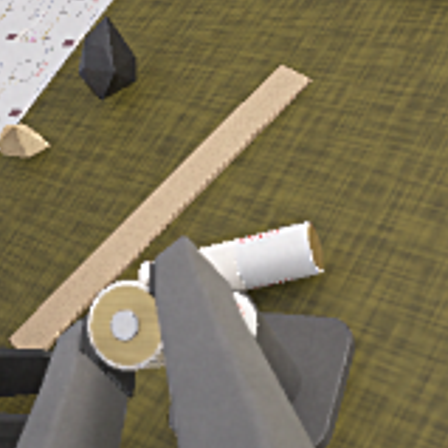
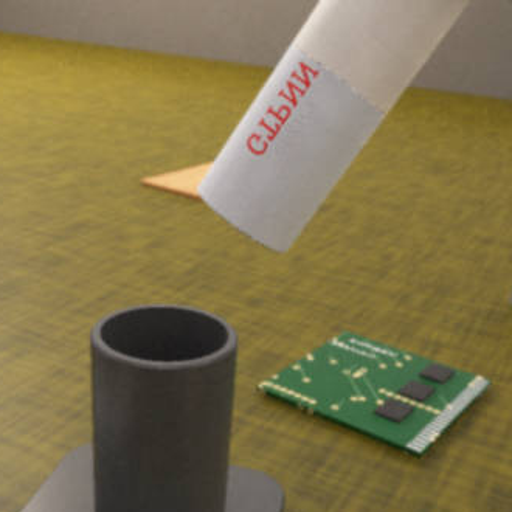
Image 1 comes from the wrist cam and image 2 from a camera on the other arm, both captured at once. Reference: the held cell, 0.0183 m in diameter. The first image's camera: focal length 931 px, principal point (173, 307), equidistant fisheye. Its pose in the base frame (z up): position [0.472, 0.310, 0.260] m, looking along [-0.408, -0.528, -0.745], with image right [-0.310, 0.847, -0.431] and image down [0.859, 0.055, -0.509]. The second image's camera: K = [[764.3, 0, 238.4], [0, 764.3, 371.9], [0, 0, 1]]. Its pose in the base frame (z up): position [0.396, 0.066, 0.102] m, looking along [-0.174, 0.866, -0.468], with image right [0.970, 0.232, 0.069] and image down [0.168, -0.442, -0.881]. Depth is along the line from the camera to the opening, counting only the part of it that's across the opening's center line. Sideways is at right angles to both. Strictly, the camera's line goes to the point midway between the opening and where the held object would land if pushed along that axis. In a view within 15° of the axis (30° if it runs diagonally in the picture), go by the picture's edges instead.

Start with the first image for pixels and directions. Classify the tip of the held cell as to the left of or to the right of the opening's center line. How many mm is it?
right, 1.6 mm
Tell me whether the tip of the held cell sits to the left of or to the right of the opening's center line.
right
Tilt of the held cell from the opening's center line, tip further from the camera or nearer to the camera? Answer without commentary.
further
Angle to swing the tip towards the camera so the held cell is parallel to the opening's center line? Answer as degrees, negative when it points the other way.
28
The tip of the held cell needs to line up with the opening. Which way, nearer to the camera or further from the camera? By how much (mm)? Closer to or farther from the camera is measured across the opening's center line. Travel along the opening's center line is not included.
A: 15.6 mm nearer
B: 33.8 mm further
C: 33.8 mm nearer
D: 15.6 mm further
D
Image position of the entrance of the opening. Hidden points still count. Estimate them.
(217, 323)
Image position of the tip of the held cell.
(225, 324)
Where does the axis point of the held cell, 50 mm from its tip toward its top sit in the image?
(154, 325)
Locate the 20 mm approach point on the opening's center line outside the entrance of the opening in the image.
(188, 287)
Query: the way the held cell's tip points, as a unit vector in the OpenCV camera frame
[0.36, 0.01, 0.93]
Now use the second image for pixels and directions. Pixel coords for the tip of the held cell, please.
(241, 221)
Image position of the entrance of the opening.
(164, 332)
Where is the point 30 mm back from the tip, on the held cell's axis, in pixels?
(351, 63)
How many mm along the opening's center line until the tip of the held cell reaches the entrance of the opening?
16.6 mm
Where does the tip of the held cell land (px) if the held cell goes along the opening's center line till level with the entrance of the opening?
(234, 311)
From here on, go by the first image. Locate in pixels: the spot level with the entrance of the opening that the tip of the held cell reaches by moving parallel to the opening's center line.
(247, 353)
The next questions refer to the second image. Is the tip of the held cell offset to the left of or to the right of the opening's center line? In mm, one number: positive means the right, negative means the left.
11.8
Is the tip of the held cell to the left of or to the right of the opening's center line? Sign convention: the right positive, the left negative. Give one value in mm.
11.8
